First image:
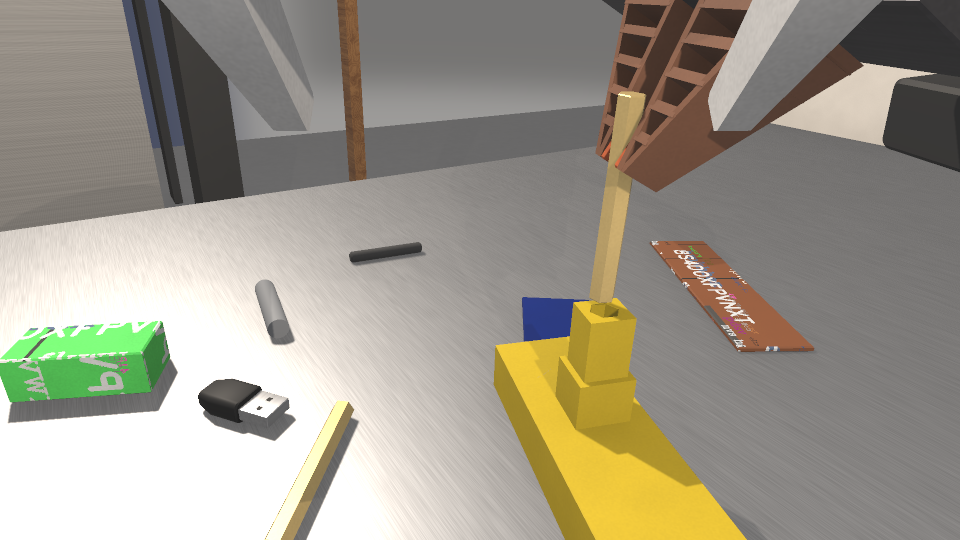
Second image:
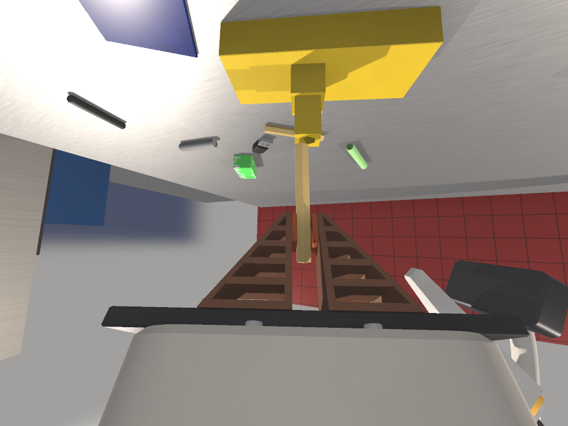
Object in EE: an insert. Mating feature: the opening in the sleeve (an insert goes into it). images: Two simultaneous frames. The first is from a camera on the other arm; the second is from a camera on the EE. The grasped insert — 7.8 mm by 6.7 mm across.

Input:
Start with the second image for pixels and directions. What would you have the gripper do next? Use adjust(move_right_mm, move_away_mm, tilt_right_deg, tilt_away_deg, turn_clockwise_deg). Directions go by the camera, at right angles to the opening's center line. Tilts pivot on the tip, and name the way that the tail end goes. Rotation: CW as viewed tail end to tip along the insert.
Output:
adjust(3.1, 0.2, -2, 1, -4)
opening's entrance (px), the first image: (604, 310)
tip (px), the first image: (601, 297)
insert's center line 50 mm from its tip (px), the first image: (626, 130)
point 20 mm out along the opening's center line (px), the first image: (612, 247)
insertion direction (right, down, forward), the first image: [-0.03, 0.91, 0.42]
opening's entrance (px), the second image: (307, 140)
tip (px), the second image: (301, 145)
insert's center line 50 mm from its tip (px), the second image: (303, 242)
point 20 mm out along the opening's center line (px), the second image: (307, 178)
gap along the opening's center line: 2.5 mm
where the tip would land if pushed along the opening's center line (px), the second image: (301, 140)
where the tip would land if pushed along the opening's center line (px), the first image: (600, 305)
